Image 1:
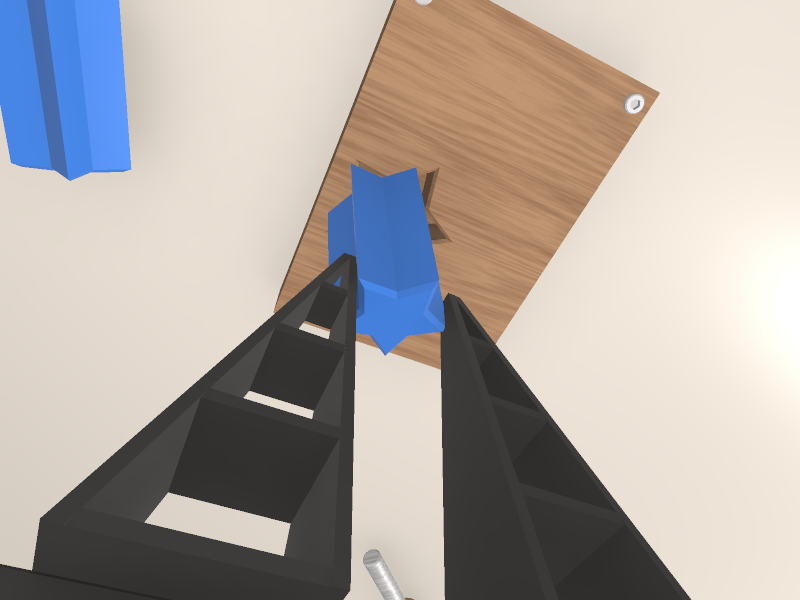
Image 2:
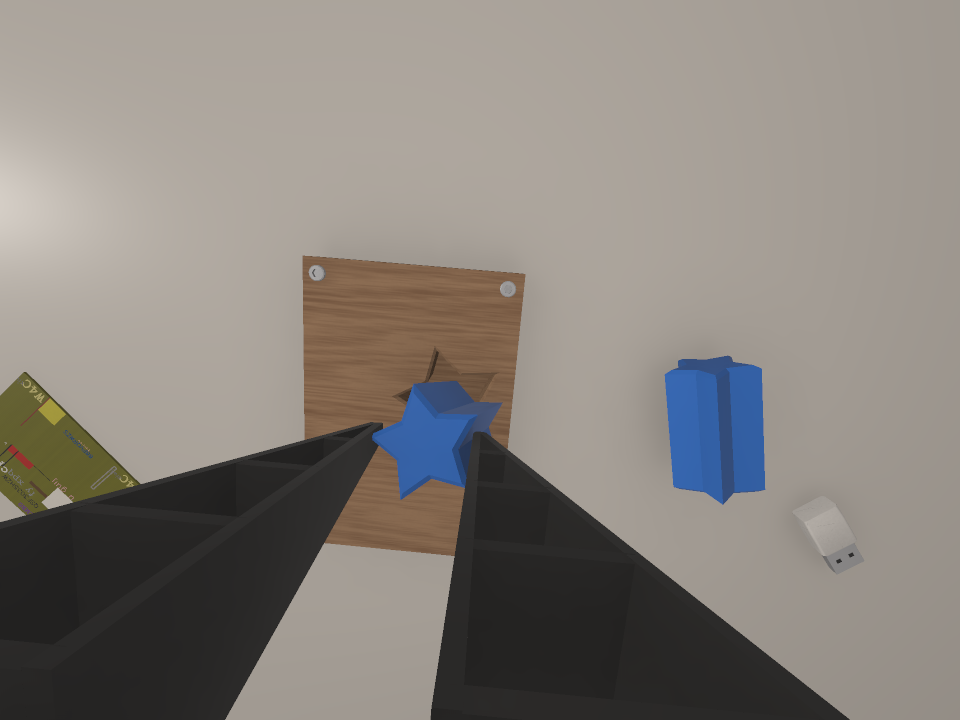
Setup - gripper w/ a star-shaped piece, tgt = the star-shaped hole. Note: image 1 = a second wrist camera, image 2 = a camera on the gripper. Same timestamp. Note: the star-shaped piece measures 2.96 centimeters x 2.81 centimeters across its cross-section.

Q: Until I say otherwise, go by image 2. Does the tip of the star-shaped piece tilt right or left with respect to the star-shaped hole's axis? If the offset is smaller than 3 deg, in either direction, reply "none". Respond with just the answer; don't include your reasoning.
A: right
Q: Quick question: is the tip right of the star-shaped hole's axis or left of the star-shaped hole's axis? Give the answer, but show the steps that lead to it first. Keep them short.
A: Tip at [465, 423], star-shaped hole at [449, 401]
Gap along the axis ≈ 5.7 mm
Pushed straight in, it lands at [467, 417]
Its miss has a component of 21.2 px right
Scale that way ≈ 2.7 px/mm
Offset = 21.2 / 2.7 = 7.9 mm
=> right
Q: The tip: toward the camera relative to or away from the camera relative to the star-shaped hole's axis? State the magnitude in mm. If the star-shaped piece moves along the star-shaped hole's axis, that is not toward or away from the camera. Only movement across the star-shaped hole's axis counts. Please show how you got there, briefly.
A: Image 2: tip at [465, 423], star-shaped hole at [449, 401]
Image 1: tip at [378, 199], star-shaped hole at [391, 217]
Let g be the gap along the axis, d the offset away from image 2's camera, and s the offset to the right in image 2
s ≈ 7.8 mm
In image 2 it looks 5.4 mm out along the axis: 0.33 g + 0.94 d - 0.07 s = 5.4
In image 1 it looks -5.4 mm out along the axis: 0.38 g - 0.72 d - 0.58 s = -5.4
Solving: g = 5.8 mm, d = 4.3 mm
=> 4.3 mm away
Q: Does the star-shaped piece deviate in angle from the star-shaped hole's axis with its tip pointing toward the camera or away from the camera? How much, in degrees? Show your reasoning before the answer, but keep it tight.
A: Tip at [465, 423]
30 mm back along its center line: [442, 435]
If it were straight, that would be at [458, 461]
The difference has a component of 18.8 px toward the camera
At about 3.23 px/mm, that's 18.8 / 3.23 = 5.8 mm
Its tail end leans asin(5.8 / 30) = 11° that way, so its tip points away from the camera
=> 11 deg away
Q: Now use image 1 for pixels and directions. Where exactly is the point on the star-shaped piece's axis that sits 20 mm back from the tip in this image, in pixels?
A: [384, 244]
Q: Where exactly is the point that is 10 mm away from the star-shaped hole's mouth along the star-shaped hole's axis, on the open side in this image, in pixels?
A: [392, 230]
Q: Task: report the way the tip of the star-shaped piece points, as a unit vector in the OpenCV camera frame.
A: [-0.10, -0.73, 0.67]
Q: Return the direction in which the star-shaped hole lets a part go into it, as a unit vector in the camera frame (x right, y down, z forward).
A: [-0.04, -0.52, 0.86]
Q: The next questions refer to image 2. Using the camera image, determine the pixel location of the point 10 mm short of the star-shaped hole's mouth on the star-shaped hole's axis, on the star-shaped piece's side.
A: [446, 410]
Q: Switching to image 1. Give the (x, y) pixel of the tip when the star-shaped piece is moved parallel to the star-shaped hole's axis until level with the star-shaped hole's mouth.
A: [378, 192]
